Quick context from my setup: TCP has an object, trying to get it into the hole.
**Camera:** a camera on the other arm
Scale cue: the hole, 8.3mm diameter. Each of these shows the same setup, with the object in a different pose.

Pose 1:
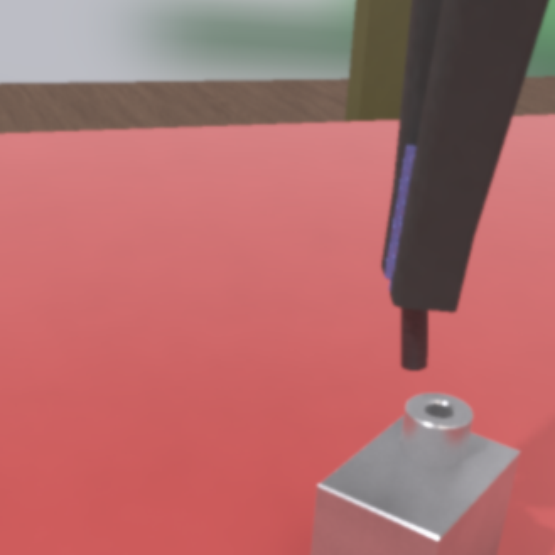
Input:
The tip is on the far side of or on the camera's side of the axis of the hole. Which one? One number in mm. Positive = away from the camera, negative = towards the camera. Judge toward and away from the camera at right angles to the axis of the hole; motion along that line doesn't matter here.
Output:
2.8
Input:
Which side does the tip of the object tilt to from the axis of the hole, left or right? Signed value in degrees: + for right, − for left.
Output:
7
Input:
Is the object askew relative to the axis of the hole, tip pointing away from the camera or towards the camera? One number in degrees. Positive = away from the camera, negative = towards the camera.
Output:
3
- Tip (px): (414,364)
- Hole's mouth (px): (439,409)
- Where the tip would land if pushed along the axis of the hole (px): (409,399)

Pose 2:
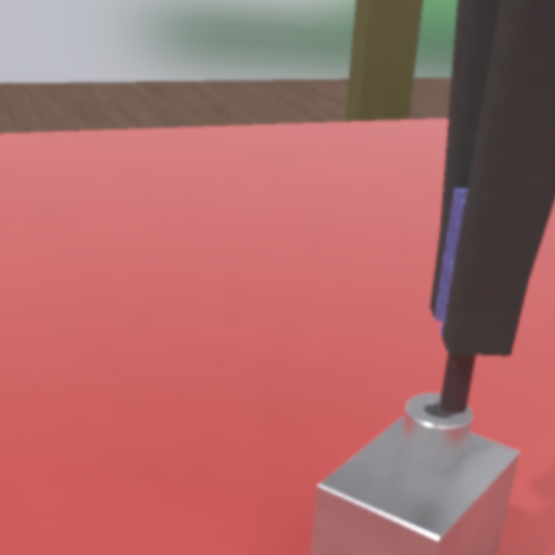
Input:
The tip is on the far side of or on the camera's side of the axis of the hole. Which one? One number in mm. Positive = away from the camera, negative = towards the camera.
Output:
-5.8
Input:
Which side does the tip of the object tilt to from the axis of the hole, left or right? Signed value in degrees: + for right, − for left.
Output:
0
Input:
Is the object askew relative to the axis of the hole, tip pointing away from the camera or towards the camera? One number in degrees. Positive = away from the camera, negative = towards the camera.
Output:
0
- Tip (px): (452,406)
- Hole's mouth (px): (439,409)
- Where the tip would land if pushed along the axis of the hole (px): (450,421)

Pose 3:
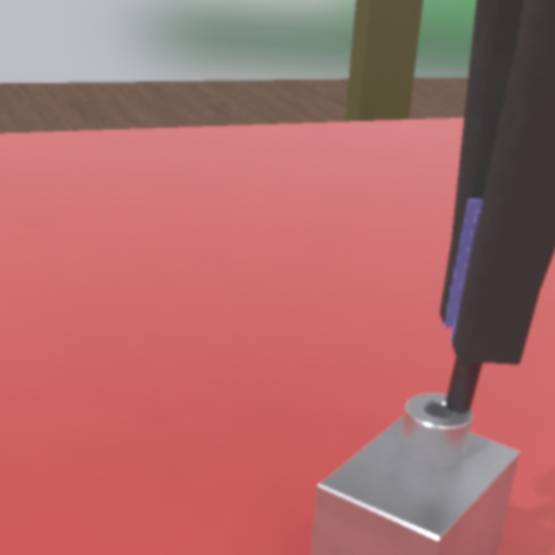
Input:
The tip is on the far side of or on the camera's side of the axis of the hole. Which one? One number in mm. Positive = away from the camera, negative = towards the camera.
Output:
1.4
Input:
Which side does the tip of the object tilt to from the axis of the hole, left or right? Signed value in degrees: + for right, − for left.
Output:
-3
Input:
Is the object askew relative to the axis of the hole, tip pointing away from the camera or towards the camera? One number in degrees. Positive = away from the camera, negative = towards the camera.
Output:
8
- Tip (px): (458,404)
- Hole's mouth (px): (439,409)
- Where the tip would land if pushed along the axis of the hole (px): (457,409)

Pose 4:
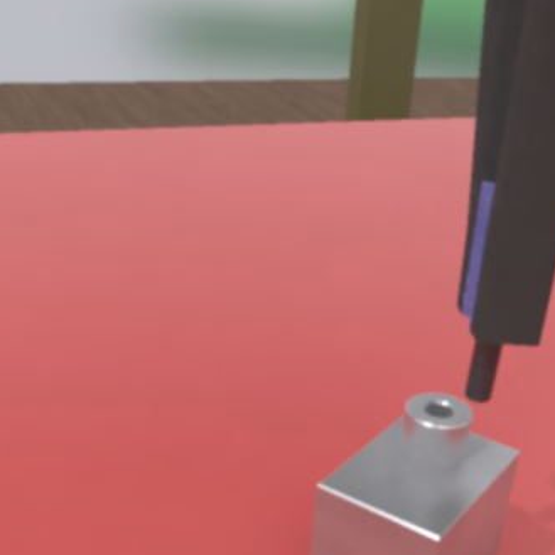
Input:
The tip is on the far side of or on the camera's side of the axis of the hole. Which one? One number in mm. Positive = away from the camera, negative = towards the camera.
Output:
2.5
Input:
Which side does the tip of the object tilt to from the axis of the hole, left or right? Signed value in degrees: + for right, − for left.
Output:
-1
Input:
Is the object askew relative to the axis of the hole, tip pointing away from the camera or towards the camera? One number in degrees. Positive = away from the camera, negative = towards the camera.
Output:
6
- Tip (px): (477,394)
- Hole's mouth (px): (439,409)
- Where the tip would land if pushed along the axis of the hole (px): (474,410)

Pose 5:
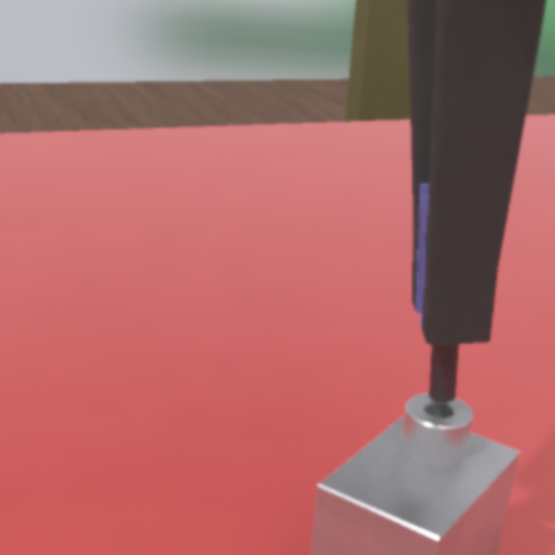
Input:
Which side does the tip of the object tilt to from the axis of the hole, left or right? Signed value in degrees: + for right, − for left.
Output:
5
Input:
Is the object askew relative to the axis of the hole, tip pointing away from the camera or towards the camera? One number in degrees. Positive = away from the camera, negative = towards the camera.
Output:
1
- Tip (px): (442,395)
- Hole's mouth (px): (439,409)
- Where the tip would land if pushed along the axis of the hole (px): (440,409)
